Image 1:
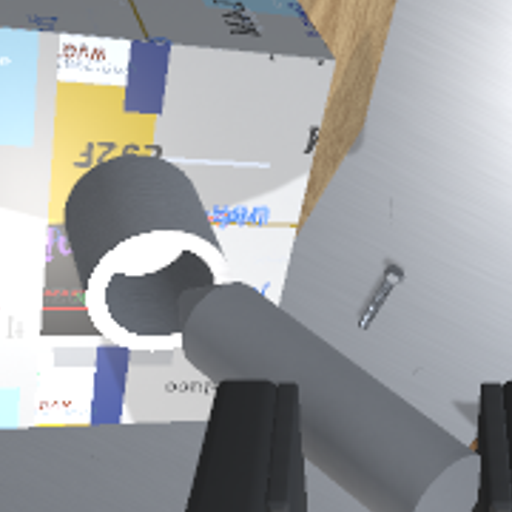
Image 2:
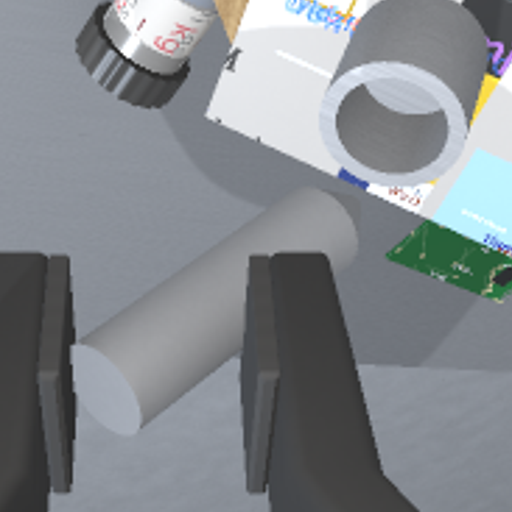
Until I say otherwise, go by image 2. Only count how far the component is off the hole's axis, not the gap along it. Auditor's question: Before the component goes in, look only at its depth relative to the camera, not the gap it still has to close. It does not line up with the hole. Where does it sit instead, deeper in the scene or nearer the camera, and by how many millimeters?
Deeper in the scene, 6 mm
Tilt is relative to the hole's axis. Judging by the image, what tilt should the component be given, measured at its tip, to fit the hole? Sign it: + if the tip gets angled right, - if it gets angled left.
-24°
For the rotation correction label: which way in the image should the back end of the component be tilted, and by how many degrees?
Right, 24°
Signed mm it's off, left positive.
1 mm
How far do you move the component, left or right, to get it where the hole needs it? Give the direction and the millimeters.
1 mm right
